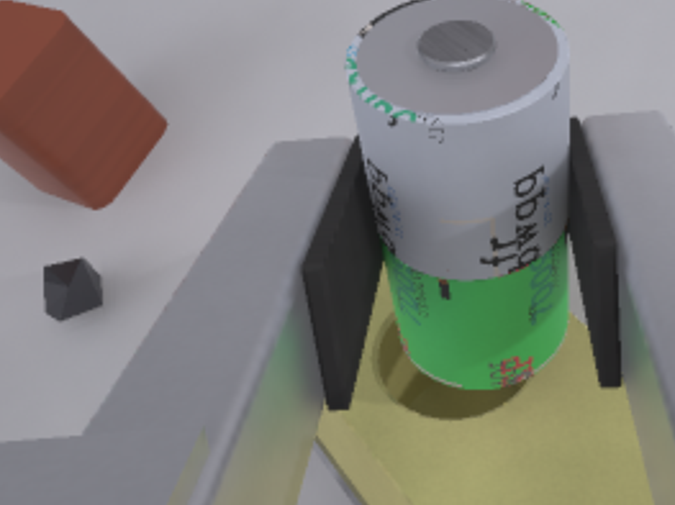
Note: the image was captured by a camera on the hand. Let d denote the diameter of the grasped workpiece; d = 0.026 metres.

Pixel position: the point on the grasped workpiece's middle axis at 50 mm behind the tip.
(457, 50)

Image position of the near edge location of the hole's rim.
(464, 414)

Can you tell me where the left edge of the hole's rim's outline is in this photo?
(377, 359)

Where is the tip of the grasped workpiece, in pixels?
(483, 320)

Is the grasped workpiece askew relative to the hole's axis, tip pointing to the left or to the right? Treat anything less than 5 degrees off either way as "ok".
ok

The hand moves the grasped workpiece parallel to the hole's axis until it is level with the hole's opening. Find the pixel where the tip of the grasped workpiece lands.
(488, 366)

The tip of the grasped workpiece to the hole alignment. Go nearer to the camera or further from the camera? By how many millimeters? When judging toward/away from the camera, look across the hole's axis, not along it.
further, 5 mm

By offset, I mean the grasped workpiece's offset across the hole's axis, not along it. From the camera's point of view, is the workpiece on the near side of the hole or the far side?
The near side.

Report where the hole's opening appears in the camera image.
(456, 347)

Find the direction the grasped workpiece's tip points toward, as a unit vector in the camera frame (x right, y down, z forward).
[0.04, 0.71, 0.71]
